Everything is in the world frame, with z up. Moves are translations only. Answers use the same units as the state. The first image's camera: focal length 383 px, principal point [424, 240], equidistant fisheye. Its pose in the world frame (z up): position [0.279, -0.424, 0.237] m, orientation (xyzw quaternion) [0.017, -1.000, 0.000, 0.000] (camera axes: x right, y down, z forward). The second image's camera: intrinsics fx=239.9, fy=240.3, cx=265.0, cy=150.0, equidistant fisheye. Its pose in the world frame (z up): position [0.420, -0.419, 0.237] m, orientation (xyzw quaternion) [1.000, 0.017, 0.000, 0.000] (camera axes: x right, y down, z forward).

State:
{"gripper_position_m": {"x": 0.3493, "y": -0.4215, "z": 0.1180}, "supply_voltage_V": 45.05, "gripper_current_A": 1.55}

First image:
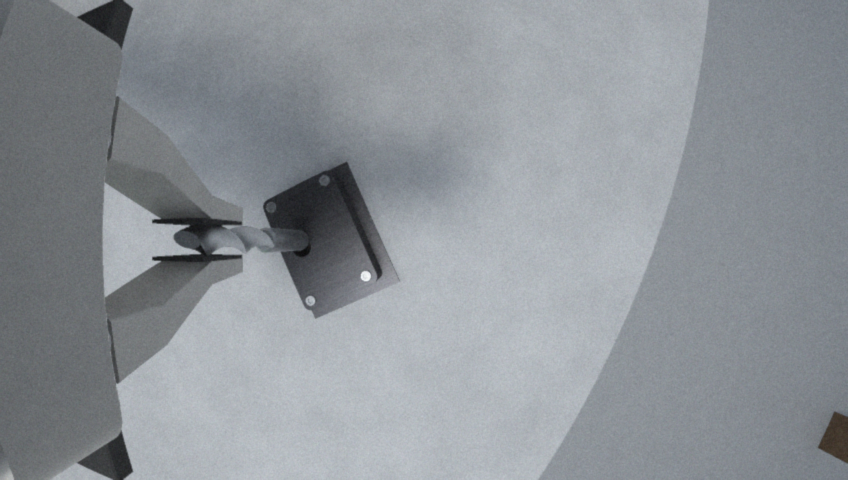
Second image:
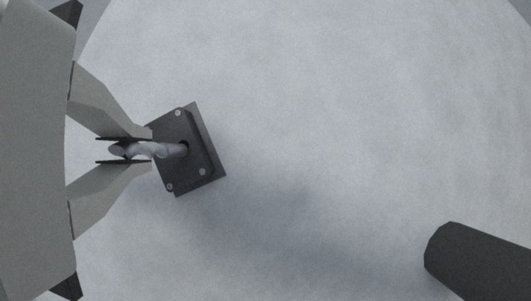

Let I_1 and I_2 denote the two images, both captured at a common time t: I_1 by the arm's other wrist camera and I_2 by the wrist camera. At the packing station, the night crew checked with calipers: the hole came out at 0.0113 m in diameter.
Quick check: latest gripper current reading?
1.55 A
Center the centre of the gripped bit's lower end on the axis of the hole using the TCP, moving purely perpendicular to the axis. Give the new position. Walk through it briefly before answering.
Now at {"x": 0.3493, "y": -0.4215, "z": 0.1180}
Move by {"x": 0.0000, "y": 0.0038, "z": 0.0000}
x: 0.3493 + 0.0000 = 0.3493
y: -0.4215 + 0.0038 = -0.4177
z: 0.1180 + 0.0000 = 0.1180
So: {"x": 0.3493, "y": -0.4177, "z": 0.1180}
